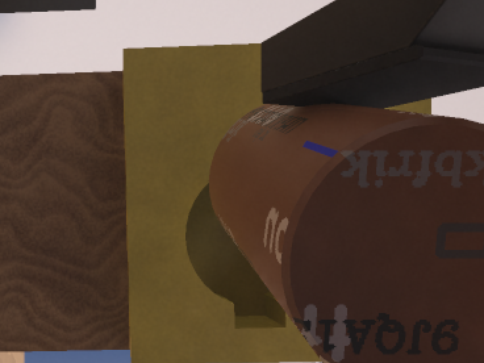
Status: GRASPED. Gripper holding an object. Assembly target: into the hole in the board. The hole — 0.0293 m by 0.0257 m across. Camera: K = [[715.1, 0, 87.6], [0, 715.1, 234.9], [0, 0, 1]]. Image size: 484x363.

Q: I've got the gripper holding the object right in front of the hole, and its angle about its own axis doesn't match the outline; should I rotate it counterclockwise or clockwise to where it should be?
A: Rotate it 1.5° counterclockwise.

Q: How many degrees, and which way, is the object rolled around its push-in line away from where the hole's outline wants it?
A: 1.5° clockwise.

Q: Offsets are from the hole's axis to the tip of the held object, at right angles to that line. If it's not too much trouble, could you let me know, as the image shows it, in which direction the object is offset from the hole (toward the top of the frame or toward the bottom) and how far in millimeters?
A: Toward the top of the frame, 7.9 mm

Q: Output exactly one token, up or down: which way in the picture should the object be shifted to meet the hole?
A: down

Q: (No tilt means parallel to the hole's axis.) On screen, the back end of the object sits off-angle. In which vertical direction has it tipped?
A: Down

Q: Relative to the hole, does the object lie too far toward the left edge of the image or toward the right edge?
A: It lies too far toward the left edge.

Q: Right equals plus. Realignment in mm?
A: 0.8 mm

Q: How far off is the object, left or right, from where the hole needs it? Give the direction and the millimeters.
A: 0.8 mm left
